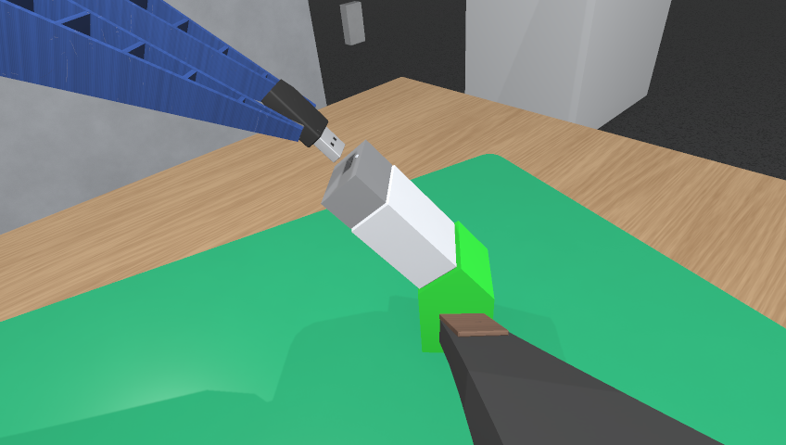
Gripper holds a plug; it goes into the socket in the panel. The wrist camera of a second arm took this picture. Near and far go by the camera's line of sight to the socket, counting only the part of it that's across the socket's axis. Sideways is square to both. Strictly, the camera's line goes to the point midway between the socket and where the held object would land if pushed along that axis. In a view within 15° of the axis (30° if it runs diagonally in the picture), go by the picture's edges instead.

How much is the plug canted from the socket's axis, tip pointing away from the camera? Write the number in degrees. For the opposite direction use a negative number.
-0.8
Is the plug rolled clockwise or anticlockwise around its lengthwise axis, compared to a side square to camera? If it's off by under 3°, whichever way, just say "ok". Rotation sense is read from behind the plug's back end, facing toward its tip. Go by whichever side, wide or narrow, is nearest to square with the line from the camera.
clockwise
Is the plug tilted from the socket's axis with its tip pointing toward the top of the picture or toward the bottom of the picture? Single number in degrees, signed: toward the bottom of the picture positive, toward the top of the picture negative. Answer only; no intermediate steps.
0.4
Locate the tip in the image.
(339, 153)
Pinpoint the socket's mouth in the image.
(348, 163)
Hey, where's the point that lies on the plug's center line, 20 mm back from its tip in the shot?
(304, 121)
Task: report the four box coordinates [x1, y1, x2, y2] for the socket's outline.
[342, 153, 354, 173]
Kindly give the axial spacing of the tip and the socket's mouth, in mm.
6
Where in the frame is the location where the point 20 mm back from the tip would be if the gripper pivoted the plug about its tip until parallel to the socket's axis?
(304, 121)
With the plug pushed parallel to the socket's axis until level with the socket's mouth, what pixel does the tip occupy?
(349, 162)
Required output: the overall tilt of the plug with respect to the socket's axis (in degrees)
0.8
